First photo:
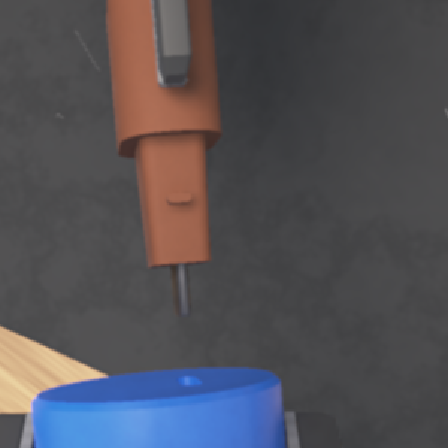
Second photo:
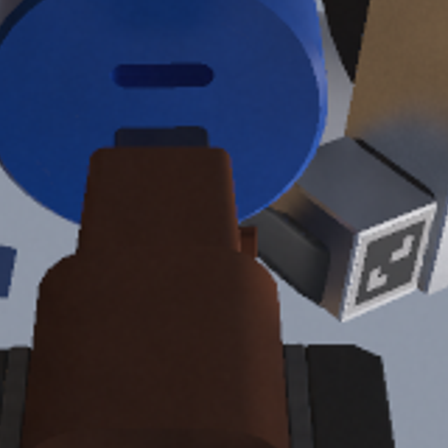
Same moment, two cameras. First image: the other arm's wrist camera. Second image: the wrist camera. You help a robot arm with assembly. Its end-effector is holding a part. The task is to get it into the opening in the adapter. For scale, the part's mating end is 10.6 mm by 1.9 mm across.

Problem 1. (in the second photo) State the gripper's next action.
It's lined up and straight, so push it straight in.
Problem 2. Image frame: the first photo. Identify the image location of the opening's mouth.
x=188, y=380
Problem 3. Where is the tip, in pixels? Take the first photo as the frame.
x=182, y=315
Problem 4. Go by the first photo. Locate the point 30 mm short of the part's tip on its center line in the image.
x=167, y=133
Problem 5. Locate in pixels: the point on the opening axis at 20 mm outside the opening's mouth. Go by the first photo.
x=178, y=262
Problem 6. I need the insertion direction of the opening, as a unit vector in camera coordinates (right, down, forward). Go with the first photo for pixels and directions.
[0.09, 0.99, 0.07]
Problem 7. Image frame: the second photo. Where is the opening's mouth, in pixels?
x=162, y=75
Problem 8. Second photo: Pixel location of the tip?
x=161, y=133
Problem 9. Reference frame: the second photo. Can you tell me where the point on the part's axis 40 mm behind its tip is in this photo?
x=156, y=401
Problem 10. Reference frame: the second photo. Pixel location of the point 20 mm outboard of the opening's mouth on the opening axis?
x=160, y=183
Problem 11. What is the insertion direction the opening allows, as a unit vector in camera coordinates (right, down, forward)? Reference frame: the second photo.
[-0.02, -0.64, 0.77]
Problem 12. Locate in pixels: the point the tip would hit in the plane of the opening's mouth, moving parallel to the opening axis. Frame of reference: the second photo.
x=162, y=75
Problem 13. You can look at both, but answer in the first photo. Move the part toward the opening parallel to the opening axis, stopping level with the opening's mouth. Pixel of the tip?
x=188, y=380
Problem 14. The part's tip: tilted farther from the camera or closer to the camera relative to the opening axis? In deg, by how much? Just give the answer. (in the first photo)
0°
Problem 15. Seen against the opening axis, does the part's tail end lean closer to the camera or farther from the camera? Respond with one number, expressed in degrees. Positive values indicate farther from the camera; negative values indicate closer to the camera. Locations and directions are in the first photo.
0
